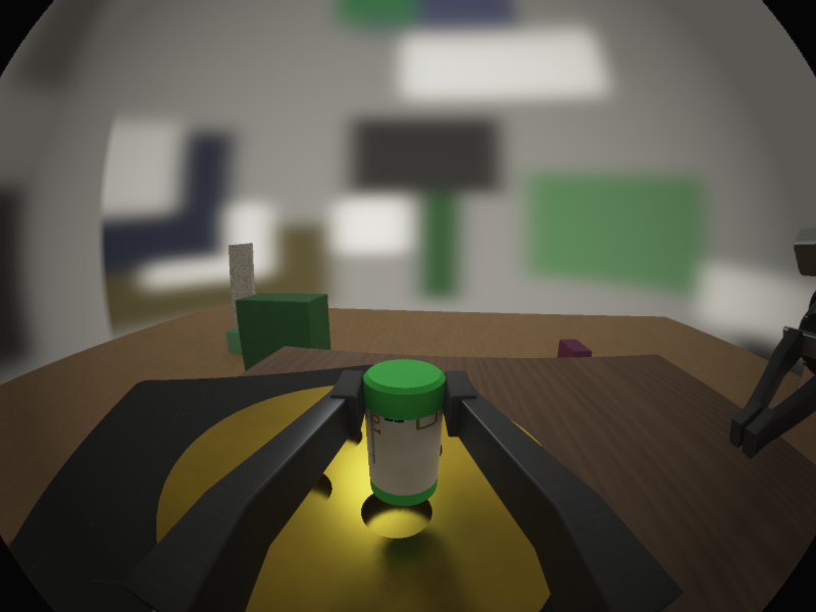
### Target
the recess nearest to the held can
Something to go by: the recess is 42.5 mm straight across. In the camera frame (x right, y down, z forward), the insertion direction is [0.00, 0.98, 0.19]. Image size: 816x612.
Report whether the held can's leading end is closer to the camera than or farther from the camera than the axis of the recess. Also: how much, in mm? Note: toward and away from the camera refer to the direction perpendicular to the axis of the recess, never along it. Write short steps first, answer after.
Leading end at [403, 484], recess at [396, 510]
Gap along the axis ≈ 26.5 mm
Pushed straight in, it lands at [403, 513]
Its miss has a component of 2.7 px closer to the camera
Scale that way ≈ 1.22 px/mm
Offset = 2.7 / 1.22 = 2.2 mm
=> Closer, 2.2 mm
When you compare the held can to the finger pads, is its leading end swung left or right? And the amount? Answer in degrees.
Left, 1°
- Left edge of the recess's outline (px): [361, 510]
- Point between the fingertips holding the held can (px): [404, 390]
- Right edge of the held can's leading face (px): [432, 483]
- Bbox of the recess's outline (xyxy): [361, 486, 432, 538]
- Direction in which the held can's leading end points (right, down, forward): [-0.01, 0.99, 0.17]
